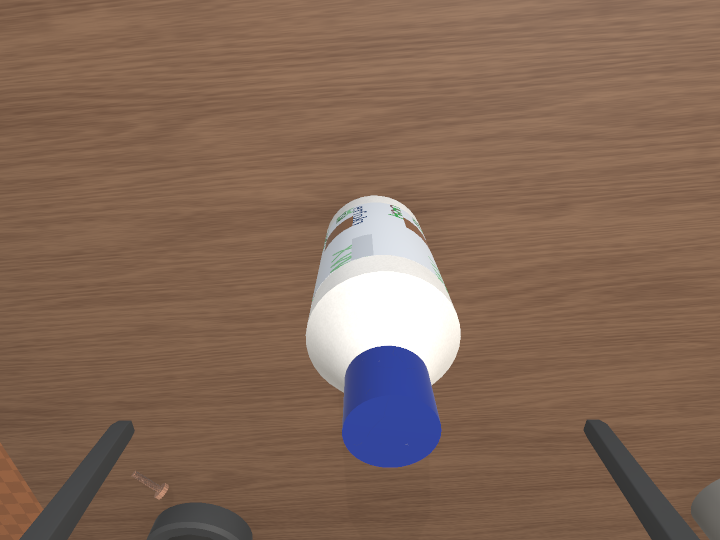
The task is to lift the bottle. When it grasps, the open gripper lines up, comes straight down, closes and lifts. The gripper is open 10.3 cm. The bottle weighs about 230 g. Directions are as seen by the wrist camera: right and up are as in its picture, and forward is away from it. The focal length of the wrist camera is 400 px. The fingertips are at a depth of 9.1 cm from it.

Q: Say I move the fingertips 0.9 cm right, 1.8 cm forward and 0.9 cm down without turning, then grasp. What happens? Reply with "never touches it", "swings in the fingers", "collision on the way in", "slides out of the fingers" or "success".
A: never touches it

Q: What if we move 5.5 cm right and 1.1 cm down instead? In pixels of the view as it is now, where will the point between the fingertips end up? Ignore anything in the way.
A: [599, 472]

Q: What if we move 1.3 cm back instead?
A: [359, 450]
